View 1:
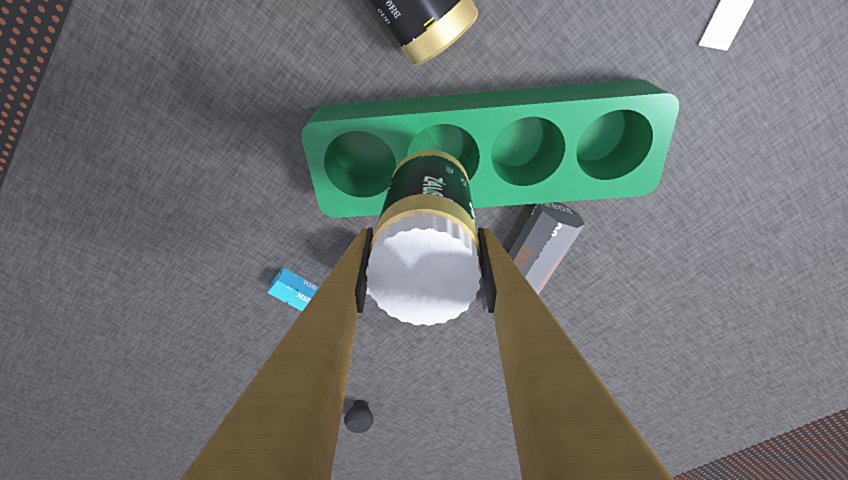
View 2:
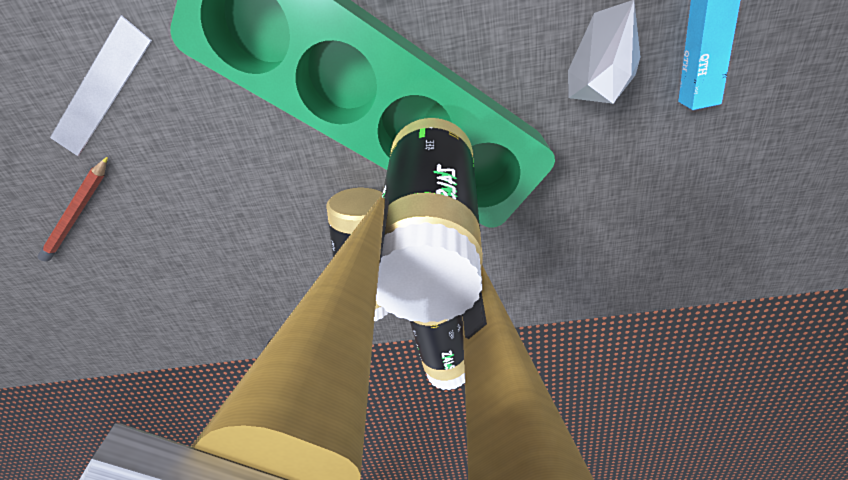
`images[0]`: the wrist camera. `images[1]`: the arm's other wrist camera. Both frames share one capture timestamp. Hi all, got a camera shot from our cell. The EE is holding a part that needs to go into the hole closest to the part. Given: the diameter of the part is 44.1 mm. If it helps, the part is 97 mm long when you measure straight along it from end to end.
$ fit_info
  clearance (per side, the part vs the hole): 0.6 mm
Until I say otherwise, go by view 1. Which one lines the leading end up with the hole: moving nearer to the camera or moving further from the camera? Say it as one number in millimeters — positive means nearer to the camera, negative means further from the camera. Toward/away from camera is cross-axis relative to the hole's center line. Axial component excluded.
4
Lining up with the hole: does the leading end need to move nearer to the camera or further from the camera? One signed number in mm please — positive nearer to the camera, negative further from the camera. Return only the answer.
4
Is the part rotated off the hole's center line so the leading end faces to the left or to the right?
Right
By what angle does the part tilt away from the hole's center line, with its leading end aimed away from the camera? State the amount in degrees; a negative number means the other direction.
7
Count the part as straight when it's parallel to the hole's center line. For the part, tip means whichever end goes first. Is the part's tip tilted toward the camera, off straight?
No.
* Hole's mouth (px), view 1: (443, 159)
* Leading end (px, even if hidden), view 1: (430, 186)
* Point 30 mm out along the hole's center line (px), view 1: (445, 181)
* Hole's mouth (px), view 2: (415, 133)
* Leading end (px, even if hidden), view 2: (431, 154)
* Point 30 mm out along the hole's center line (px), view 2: (414, 153)
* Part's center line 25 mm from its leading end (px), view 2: (430, 179)
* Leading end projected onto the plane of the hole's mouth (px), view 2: (431, 136)
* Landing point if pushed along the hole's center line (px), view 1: (429, 166)
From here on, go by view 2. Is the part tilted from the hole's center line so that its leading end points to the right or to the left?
Right
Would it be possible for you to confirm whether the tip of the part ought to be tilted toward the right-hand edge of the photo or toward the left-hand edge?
It ought to be tilted toward the left-hand edge.
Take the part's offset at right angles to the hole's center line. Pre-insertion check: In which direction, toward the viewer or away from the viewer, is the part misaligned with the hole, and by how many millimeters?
Away from the viewer, 2 mm
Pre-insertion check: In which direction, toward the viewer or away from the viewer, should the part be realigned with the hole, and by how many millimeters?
Toward the viewer, 2 mm
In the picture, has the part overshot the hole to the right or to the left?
It has overshot to the right.
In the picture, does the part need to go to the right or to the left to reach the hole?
It needs to go to the left.
